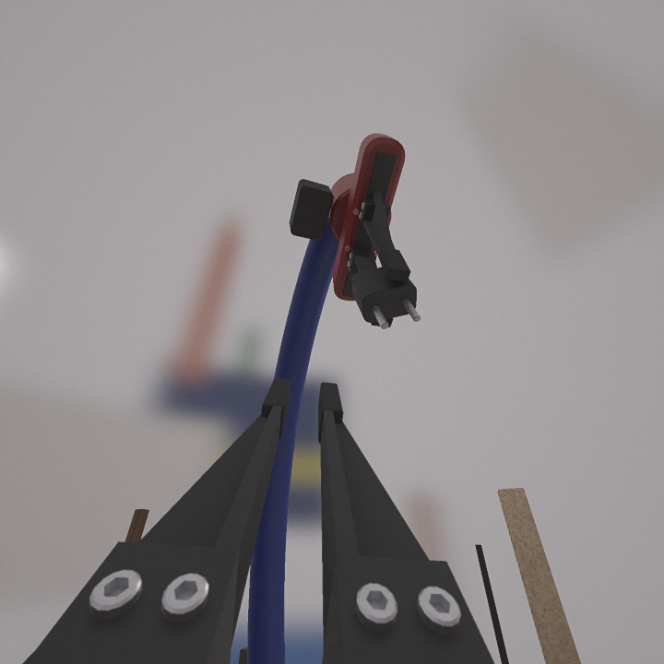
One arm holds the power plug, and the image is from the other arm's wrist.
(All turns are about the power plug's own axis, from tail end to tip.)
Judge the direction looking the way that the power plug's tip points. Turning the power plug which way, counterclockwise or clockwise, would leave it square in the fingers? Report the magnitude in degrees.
Counterclockwise, 19°
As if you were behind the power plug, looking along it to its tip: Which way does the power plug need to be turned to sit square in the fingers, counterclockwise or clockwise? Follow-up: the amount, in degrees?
Counterclockwise, 19°
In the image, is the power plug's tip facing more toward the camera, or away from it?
Toward
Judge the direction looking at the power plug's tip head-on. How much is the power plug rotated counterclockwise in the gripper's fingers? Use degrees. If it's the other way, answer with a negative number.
19
